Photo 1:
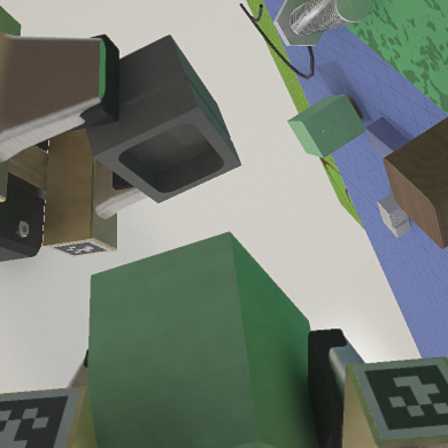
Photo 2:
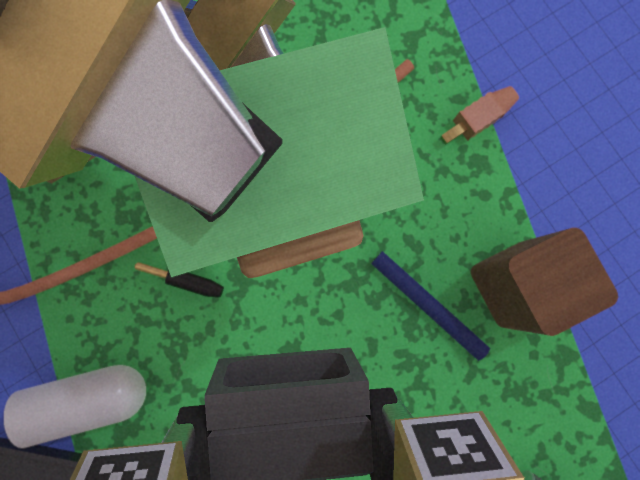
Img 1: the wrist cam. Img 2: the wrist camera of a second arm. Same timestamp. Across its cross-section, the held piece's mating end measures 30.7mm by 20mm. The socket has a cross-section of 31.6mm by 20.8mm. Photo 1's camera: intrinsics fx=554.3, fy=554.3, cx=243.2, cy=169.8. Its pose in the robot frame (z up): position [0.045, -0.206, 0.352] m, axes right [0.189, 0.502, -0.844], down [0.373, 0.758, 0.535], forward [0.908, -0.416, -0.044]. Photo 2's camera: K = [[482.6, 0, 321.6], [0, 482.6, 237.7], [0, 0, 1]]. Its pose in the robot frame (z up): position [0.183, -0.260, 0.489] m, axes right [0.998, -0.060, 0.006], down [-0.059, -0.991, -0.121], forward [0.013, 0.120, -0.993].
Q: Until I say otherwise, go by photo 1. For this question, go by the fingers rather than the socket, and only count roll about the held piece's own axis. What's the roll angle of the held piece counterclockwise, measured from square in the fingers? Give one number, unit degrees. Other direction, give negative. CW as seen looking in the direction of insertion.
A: 22.3
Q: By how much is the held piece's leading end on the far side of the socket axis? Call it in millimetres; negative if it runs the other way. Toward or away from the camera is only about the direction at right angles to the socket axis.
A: 5.9
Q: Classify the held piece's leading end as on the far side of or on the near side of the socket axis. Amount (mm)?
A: far side, 5.9 mm
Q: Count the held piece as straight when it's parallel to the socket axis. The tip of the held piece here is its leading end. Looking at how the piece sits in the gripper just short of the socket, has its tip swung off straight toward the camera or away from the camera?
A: Its tip has swung 10.6° away from the camera.
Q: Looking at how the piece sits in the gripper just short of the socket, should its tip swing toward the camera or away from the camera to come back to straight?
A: Its tip should swing 10.6° toward the camera.
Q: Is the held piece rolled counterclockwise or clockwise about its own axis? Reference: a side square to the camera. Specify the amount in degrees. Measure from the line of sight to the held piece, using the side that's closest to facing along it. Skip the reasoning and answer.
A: counterclockwise, 21.0 deg
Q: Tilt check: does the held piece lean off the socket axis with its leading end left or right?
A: right
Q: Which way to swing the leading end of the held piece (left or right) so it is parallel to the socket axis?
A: left
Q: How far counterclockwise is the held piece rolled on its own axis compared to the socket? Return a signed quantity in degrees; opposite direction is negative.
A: 2.7
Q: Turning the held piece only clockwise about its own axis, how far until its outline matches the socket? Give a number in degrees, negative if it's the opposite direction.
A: 2.7
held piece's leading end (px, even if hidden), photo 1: (212, 273)
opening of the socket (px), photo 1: (175, 161)
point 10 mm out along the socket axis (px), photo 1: (186, 194)
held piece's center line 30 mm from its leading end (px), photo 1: (226, 398)
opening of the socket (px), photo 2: (286, 368)
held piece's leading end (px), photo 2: (301, 253)
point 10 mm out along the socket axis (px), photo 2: (284, 330)
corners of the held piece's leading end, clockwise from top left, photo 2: (245, 261), (347, 229), (364, 243), (246, 280)
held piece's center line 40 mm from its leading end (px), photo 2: (255, 95)
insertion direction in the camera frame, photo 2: [0.06, 1.00, 0.06]
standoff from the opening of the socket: 30.1 mm
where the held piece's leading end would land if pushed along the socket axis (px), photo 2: (308, 368)
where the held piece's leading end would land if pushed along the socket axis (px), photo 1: (177, 171)
